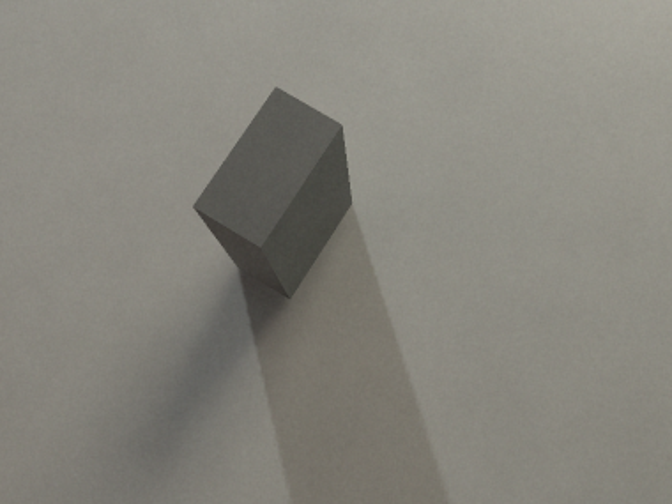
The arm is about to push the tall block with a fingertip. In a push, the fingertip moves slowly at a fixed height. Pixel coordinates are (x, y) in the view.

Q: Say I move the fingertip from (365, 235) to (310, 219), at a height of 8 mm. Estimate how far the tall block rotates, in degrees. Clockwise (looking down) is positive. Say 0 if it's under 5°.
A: -35
